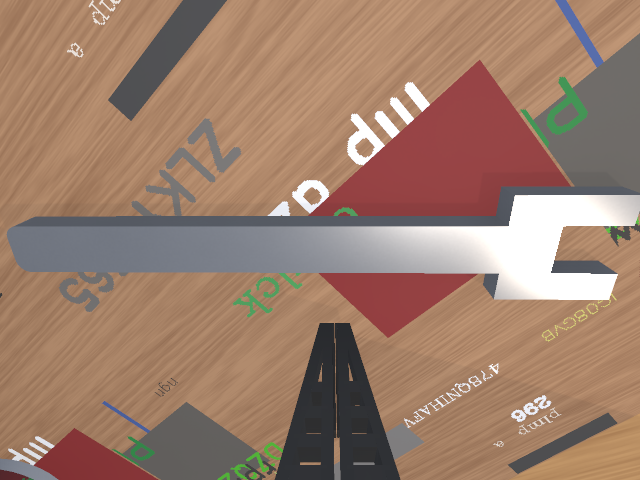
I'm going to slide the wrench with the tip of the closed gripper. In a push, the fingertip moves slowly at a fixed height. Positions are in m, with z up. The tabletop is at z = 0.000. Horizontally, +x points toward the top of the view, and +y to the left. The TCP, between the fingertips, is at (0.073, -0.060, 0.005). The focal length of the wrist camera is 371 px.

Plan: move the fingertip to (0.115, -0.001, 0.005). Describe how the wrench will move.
It slides, and turns clockwise by about 10° (seen from above).

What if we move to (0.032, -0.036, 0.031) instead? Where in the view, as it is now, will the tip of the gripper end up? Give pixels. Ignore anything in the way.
(262, 474)

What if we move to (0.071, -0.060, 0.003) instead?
(334, 329)
